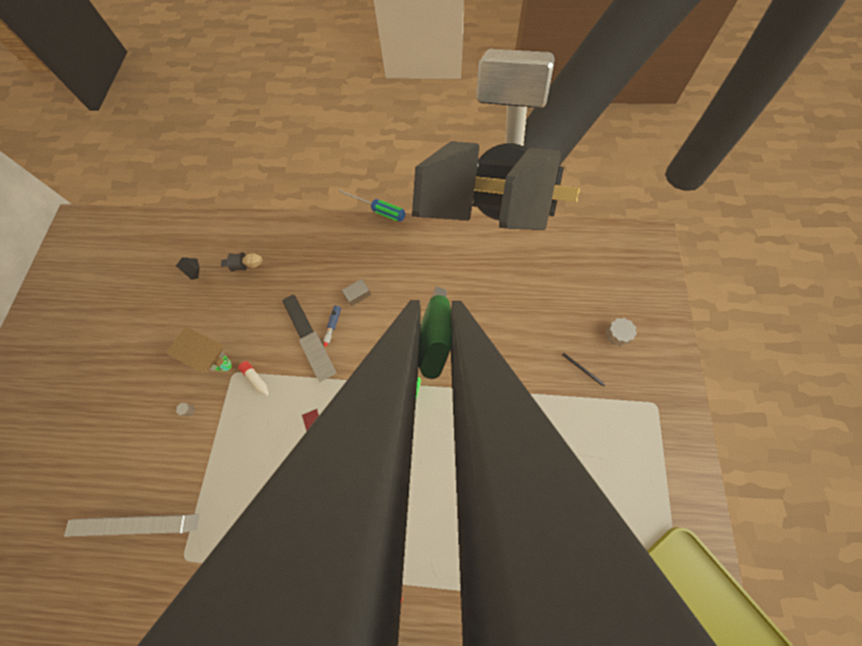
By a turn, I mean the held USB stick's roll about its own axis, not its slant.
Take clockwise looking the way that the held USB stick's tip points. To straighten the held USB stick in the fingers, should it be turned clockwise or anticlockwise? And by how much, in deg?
18° anticlockwise
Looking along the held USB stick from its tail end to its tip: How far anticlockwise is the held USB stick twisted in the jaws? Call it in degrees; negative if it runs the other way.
-18
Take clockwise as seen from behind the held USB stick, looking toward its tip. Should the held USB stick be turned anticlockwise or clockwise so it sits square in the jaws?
anticlockwise
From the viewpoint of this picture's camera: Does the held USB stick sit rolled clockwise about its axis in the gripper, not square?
yes
